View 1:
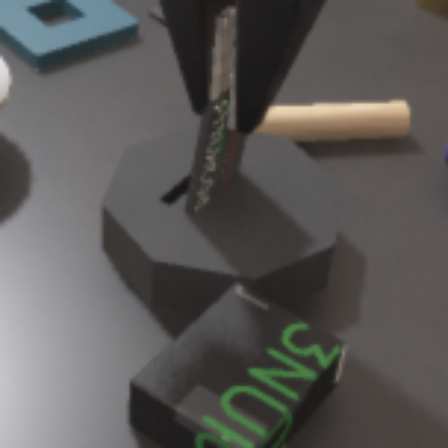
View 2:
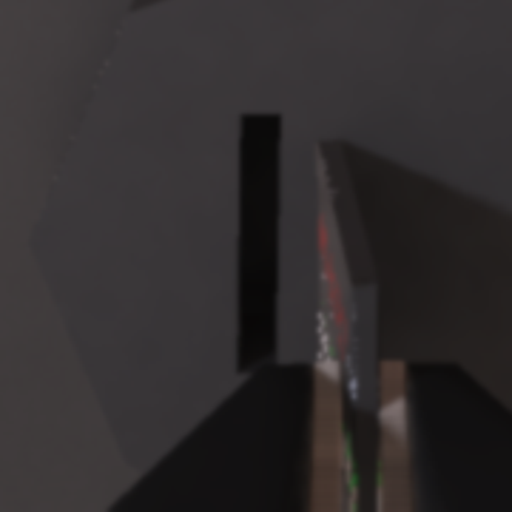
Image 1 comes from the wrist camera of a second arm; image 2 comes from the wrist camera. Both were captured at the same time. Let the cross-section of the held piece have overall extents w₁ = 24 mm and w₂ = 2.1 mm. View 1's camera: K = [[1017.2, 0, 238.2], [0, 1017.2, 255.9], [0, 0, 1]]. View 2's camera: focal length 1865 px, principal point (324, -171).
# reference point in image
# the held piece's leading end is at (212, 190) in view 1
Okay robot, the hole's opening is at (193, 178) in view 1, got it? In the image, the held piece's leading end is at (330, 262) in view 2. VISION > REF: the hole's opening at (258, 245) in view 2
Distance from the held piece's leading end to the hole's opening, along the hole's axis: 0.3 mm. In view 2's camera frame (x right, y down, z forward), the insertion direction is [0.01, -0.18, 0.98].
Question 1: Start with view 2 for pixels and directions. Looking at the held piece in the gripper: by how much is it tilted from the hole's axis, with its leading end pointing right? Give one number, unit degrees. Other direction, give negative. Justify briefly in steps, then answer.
Leading end at (330, 262)
30 mm back along its center line: (364, 420)
If it were straight, that would be at (326, 420)
The difference has a component of 37.8 px right
At about 12.92 px/mm, that's 37.8 / 12.92 = 2.9 mm
Its tail end leans asin(2.9 / 30) = 6° that way, so its leading end points left
=> -6
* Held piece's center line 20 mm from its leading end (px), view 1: (225, 128)
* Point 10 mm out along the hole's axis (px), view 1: (195, 146)
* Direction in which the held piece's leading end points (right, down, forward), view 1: [-0.17, 0.70, 0.69]
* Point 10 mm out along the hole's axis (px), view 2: (253, 291)
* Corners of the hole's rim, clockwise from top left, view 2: (239, 113), (281, 114), (276, 374), (236, 373)
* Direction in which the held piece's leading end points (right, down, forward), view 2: [-0.08, -0.18, 0.98]
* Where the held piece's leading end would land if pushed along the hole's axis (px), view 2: (330, 261)
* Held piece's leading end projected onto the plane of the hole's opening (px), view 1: (212, 190)
